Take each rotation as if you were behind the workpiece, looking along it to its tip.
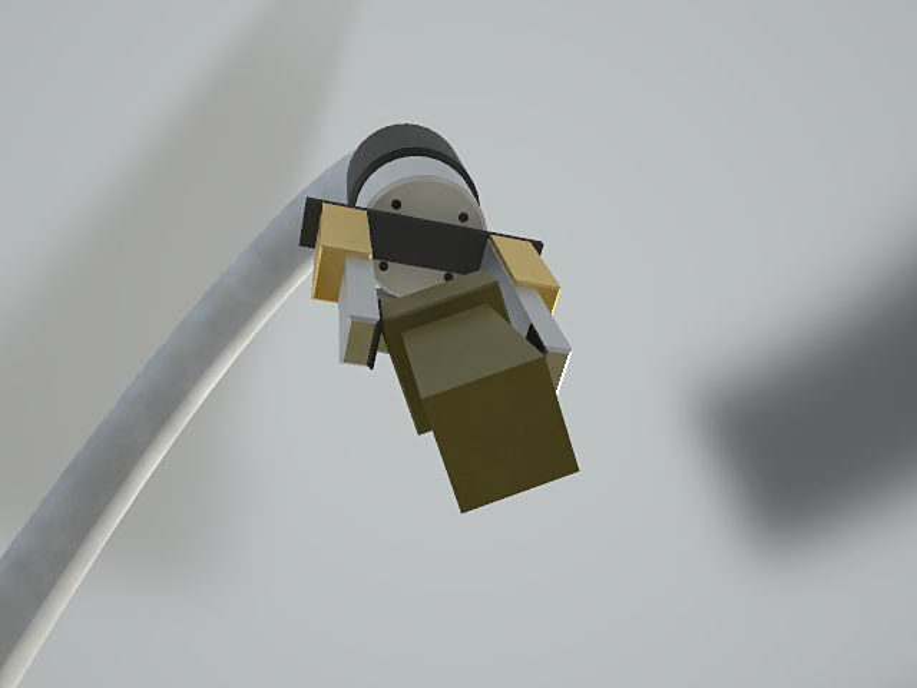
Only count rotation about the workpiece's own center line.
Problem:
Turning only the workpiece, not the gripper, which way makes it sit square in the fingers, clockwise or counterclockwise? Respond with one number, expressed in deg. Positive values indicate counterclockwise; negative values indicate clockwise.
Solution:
29
